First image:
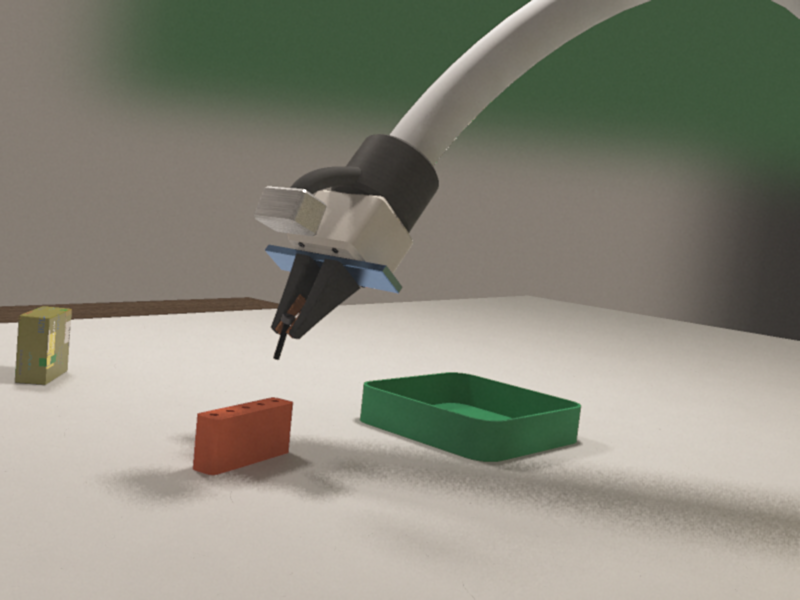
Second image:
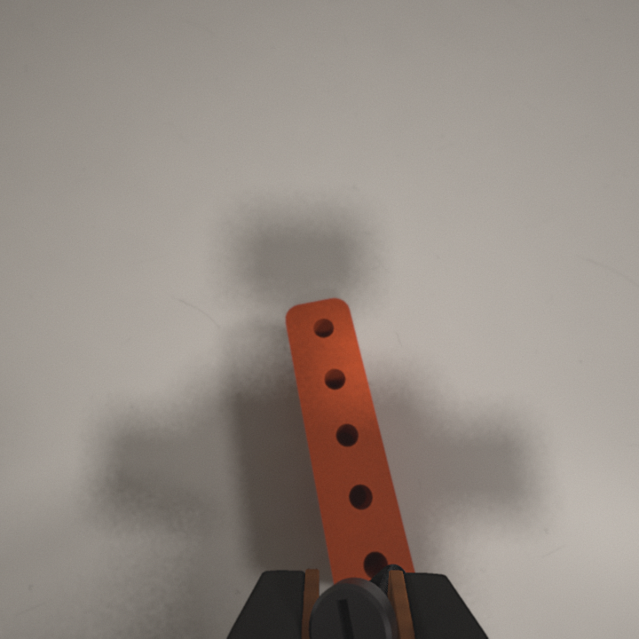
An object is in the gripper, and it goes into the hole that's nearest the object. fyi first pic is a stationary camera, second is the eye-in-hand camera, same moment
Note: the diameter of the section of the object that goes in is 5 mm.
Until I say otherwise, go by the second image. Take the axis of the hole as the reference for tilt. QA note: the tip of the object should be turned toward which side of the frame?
Left
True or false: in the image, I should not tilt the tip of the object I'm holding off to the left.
False
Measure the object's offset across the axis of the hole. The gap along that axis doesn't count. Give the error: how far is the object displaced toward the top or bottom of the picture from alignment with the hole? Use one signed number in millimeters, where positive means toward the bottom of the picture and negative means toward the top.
-2.3 mm
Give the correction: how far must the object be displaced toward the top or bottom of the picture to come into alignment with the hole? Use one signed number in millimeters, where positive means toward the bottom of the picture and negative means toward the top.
+2.3 mm
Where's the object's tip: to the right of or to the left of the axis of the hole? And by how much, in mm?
right, 0.3 mm
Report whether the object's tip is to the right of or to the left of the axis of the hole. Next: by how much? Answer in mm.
right, 0.3 mm
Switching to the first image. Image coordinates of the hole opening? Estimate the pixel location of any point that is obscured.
(275, 401)
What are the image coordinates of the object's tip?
(276, 358)
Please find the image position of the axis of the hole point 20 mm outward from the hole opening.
(277, 372)
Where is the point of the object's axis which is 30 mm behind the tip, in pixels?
(288, 319)
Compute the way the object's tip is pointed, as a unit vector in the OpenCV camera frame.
[-0.32, 0.90, 0.30]
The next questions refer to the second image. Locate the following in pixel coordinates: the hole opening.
(375, 565)
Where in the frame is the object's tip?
(394, 579)
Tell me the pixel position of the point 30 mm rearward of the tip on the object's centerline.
(353, 627)
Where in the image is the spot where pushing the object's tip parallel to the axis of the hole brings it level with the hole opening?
(376, 554)
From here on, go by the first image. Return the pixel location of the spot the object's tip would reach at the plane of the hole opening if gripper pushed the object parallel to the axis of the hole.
(272, 401)
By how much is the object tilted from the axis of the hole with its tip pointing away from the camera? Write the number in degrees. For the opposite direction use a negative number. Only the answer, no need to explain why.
13
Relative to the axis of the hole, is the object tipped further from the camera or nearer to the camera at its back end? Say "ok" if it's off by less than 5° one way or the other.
nearer
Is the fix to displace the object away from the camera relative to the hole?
Yes
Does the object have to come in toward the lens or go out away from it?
out
